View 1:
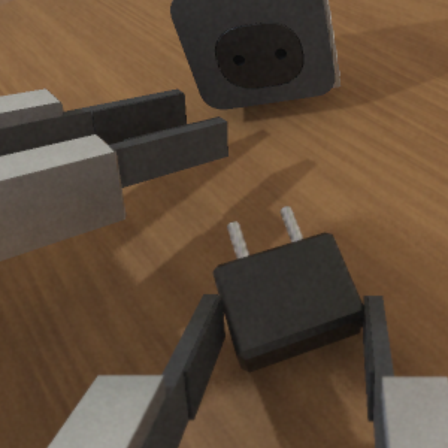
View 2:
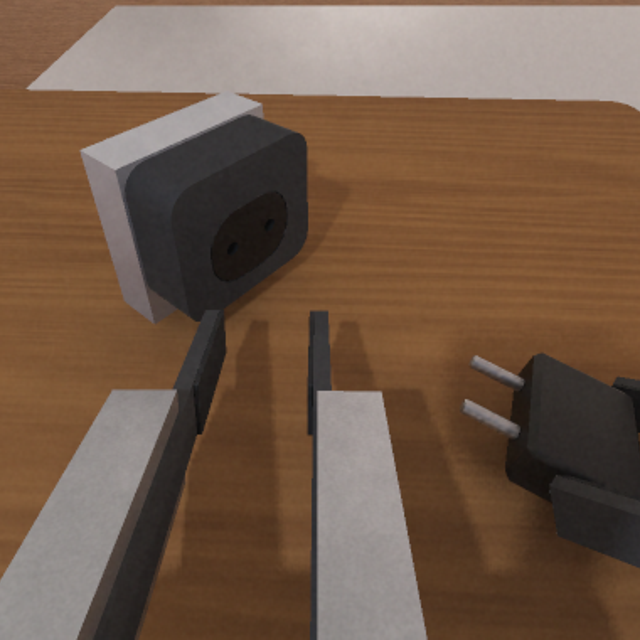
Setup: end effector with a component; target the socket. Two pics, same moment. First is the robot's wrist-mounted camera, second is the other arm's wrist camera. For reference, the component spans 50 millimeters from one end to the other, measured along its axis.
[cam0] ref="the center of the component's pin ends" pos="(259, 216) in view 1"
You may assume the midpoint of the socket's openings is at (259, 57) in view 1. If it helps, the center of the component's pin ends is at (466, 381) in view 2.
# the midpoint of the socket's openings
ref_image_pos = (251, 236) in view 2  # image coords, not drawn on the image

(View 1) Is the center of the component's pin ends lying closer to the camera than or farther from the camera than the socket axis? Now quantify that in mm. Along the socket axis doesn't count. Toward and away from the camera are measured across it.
11.3 mm farther
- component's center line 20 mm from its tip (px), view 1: (276, 264)
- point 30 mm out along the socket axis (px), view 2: (313, 270)
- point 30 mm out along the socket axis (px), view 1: (256, 94)
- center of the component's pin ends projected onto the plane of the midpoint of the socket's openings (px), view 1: (269, 80)

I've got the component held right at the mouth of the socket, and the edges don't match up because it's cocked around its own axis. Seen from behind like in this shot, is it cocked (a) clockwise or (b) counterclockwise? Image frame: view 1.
a

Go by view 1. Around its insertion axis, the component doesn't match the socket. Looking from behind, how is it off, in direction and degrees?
Clockwise by 7°

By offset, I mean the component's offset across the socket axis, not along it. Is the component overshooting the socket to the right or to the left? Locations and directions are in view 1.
right
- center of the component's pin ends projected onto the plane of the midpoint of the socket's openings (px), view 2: (256, 260)
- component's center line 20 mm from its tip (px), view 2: (529, 413)
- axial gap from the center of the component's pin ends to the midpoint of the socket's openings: 89.1 mm

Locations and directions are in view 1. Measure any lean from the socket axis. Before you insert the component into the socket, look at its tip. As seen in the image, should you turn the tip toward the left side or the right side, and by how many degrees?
The right side, 20 degrees
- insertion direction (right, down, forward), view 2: [-0.77, -0.39, 0.51]

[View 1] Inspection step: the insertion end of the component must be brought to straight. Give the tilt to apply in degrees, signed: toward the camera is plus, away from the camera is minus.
-10°

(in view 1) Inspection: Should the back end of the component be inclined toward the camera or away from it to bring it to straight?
The back end should be inclined 10° toward the camera.

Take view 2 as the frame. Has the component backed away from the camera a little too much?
Yes

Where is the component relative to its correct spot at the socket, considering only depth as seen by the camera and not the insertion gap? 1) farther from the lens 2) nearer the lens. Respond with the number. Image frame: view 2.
1

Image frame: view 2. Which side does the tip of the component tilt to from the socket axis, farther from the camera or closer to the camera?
closer

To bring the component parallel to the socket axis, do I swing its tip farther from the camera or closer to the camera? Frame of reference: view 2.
farther
